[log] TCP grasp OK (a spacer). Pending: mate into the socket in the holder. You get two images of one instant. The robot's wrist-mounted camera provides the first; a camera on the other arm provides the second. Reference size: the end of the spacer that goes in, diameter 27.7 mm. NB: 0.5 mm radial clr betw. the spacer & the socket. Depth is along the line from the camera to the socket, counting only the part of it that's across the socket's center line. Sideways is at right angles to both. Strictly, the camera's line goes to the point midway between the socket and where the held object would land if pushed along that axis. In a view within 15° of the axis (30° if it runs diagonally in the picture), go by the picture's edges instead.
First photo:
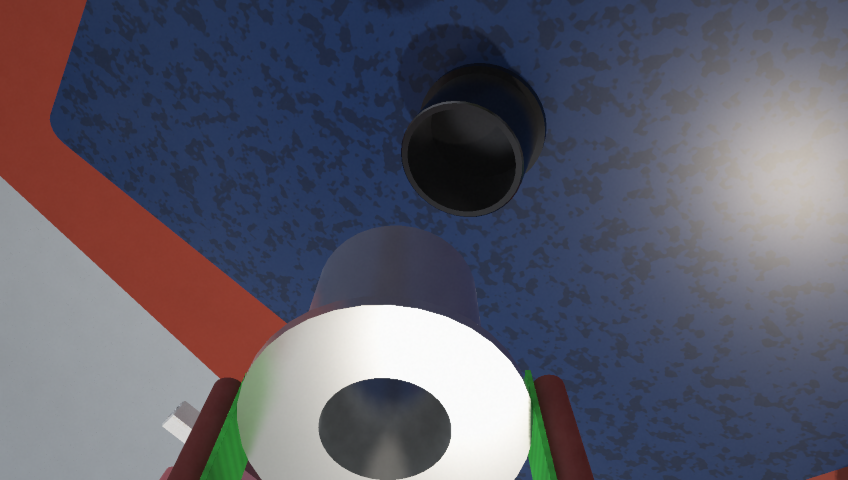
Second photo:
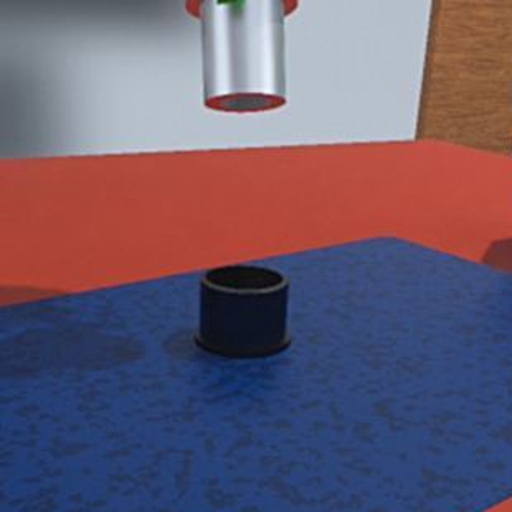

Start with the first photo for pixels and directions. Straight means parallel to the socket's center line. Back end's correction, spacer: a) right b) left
b
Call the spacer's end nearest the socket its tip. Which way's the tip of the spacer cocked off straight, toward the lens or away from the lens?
Away
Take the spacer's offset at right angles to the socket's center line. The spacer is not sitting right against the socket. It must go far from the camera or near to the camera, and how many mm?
Far from the camera, by 4.2 mm.
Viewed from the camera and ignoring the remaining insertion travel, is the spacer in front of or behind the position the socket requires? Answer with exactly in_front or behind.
in_front
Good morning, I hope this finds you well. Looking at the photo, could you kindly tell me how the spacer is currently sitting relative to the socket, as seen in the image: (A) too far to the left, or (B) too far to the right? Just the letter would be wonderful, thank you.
B
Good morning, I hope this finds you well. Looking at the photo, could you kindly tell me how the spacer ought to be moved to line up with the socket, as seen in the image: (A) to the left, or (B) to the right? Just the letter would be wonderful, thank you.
A
